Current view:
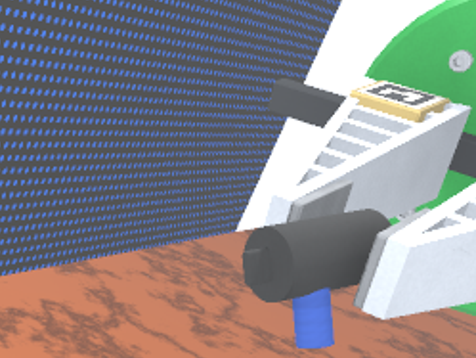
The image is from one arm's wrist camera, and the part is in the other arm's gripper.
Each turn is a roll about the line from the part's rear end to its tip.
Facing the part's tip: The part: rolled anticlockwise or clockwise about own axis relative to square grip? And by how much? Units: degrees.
27° anticlockwise
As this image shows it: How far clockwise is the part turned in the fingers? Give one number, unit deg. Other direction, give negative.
-27
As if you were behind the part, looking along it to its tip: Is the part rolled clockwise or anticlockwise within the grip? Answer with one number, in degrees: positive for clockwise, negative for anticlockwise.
27
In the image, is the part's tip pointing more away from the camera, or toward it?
Toward
